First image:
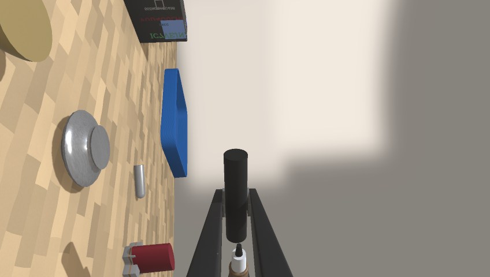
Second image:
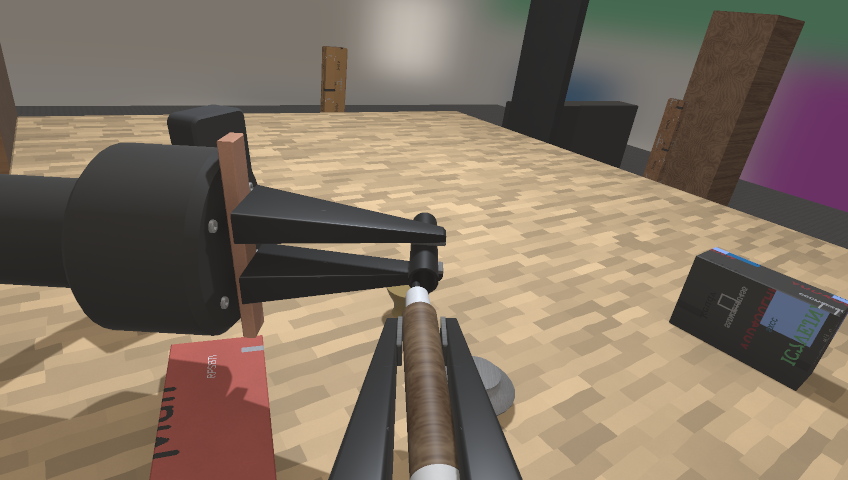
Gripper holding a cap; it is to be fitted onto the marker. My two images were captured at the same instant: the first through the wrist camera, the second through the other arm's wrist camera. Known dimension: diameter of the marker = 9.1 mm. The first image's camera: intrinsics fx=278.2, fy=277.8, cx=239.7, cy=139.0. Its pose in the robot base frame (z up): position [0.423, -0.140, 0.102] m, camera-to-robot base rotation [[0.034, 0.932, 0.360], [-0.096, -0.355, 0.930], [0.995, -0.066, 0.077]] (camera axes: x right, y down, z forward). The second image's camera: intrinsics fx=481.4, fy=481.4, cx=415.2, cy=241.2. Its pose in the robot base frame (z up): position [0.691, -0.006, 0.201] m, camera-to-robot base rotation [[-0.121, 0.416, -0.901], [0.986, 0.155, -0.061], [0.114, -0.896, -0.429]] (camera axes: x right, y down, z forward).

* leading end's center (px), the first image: (236, 235)
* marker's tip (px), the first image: (239, 245)
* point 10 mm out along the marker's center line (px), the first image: (239, 233)
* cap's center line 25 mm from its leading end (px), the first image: (236, 200)
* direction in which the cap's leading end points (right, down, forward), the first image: [0.00, 0.89, 0.45]
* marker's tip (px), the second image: (415, 284)
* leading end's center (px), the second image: (423, 281)
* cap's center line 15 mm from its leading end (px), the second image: (423, 262)
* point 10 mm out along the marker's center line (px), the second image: (414, 270)
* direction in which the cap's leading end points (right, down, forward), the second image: [-0.03, 0.45, -0.89]
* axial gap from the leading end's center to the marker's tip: 4.5 mm
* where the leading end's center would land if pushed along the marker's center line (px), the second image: (424, 287)
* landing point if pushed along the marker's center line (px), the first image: (236, 240)
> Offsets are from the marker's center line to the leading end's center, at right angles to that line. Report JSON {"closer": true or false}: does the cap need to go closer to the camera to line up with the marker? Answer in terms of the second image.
{"closer": true}
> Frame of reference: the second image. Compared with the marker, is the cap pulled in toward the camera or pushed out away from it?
Pushed out
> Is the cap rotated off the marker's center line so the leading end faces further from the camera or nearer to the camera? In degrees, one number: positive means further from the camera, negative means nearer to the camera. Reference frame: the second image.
-1
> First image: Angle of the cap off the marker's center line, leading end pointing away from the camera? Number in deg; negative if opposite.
-5
